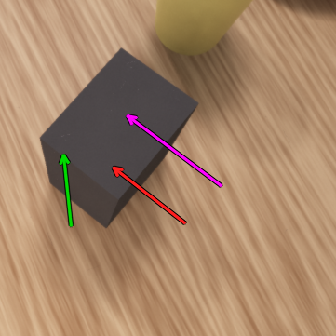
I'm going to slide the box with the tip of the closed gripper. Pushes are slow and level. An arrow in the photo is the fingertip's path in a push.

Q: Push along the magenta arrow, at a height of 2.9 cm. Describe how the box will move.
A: It slides, and turns counterclockwise by about 30° (seen from above).

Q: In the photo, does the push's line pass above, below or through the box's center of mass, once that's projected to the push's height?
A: Above it

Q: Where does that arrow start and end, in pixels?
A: From [220, 185] to [128, 116]
